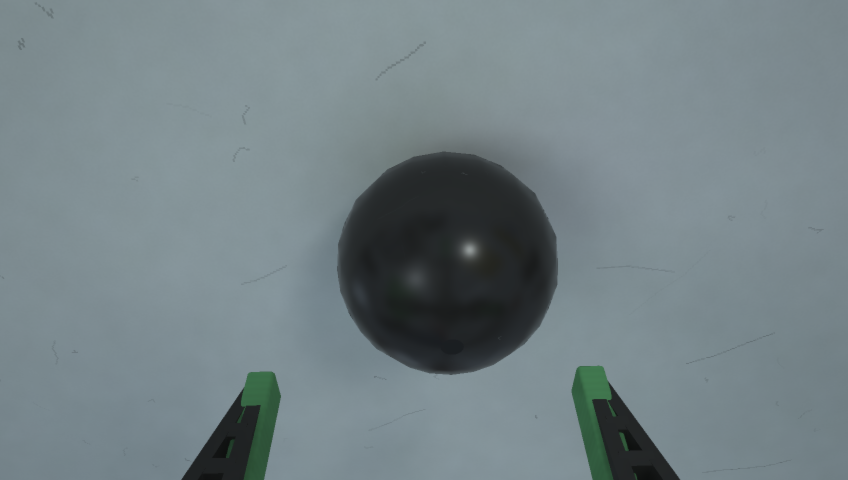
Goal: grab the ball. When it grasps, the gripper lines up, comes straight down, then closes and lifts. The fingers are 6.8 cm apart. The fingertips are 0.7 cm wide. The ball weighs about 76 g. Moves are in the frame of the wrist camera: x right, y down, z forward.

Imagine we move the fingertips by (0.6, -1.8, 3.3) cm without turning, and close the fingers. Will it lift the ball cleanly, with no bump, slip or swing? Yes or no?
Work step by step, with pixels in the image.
Open fingertips: (326, 293) and (564, 289)
Their height above the table: 3.7 cm
Way in: clear.
The fingers overlap it by 2.5 cm from their tips.
Width at the pads: 6.0 cm
Once gripped, the pads press on it about 15° from head-on.
Weight: about 76 g
Center of mass: (447, 262), 0.5 cm horizontally from the middle of where it's gripped
The pads can hold that.
Answer: Yes
